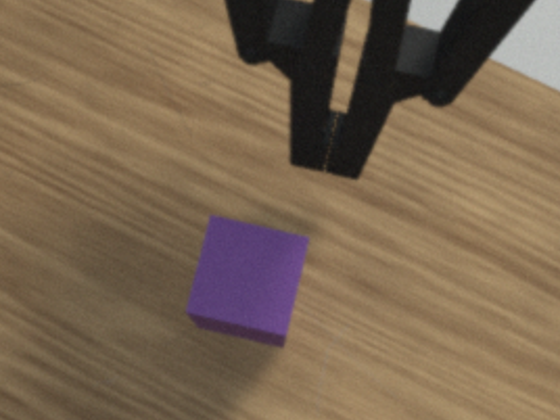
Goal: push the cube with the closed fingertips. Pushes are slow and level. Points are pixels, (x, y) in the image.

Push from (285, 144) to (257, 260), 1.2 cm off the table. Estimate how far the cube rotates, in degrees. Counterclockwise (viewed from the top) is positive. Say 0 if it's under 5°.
0
